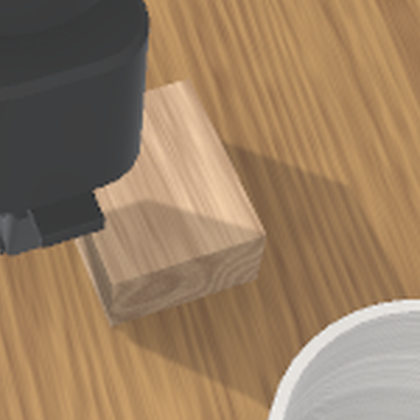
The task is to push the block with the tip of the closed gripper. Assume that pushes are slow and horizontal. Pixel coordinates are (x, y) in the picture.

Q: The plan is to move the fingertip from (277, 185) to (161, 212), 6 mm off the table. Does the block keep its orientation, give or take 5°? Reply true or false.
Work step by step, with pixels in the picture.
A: In the picture, it goes mostly left.
The center of mass is at (150, 200). Projected to the push's height, it's at (149, 214).
The push's line passes through the center of mass.
Pushing left, through the center of mass, slides it with almost no turn.
Answer: true
